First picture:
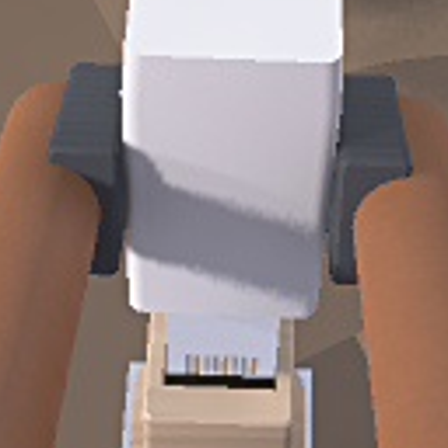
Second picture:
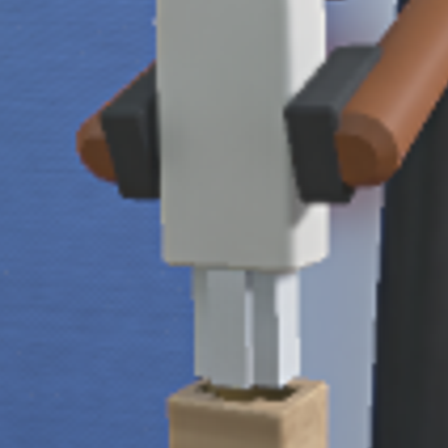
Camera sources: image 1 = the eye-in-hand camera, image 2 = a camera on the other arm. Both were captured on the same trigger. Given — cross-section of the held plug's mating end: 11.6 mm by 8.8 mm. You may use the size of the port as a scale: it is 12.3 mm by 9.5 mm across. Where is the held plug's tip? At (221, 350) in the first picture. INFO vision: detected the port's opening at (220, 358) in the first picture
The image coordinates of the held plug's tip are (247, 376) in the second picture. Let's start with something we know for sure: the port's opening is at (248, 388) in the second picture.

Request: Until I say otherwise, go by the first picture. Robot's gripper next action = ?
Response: It's lined up and straight, so slide it straight in.
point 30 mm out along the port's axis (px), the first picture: (228, 186)
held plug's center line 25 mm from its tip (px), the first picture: (227, 207)
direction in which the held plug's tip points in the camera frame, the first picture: [-0.04, 0.69, 0.73]
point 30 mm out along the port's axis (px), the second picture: (242, 156)
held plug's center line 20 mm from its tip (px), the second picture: (244, 223)
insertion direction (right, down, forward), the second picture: [0.04, 0.99, 0.12]
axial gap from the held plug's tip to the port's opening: 0.2 cm
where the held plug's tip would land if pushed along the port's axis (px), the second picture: (247, 389)
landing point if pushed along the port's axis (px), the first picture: (220, 358)
